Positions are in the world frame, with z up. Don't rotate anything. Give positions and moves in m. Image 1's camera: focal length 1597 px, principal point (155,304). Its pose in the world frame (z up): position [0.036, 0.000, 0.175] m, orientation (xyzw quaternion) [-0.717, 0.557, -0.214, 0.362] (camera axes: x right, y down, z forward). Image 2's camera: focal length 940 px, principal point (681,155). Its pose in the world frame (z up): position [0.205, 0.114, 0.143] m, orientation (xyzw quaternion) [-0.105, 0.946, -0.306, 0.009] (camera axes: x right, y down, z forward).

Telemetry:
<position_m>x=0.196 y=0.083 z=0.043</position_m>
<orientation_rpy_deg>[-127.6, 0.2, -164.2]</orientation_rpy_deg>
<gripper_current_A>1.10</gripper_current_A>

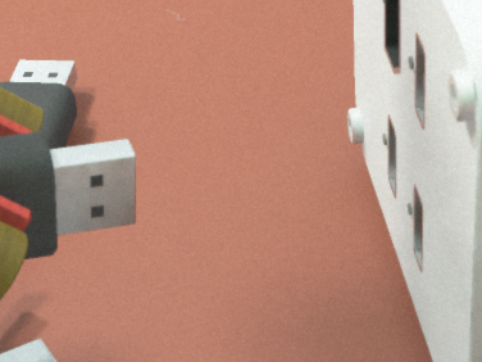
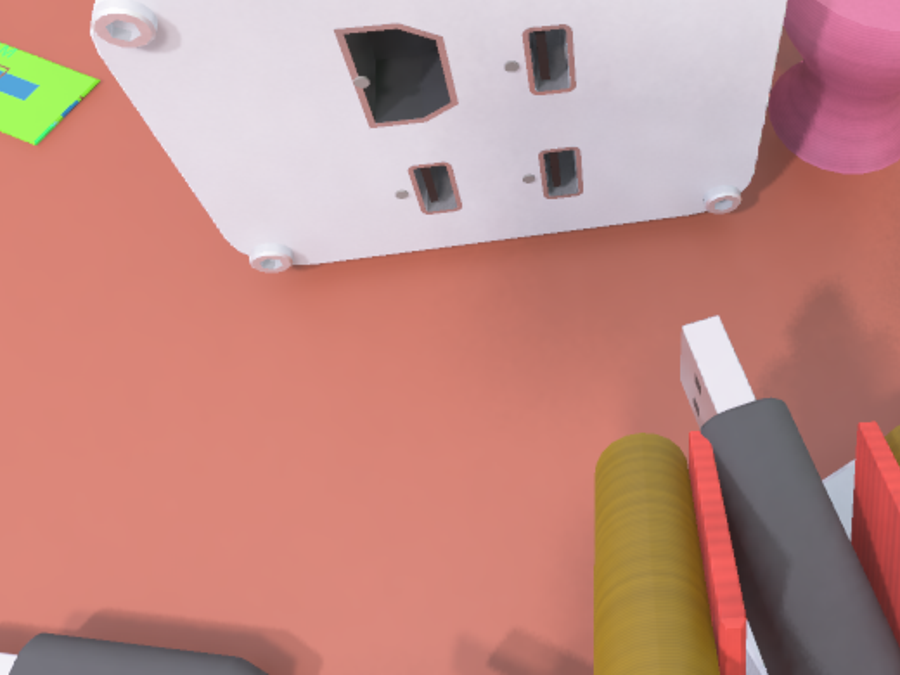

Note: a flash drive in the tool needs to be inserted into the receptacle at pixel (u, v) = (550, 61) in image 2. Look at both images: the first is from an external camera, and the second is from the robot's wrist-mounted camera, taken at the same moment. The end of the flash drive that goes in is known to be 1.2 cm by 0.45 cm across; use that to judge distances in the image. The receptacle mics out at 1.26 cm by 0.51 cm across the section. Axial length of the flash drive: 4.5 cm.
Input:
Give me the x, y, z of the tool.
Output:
x=0.196 y=0.083 z=0.043
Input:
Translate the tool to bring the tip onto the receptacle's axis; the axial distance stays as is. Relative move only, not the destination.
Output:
x=0.012 y=0.005 z=0.002
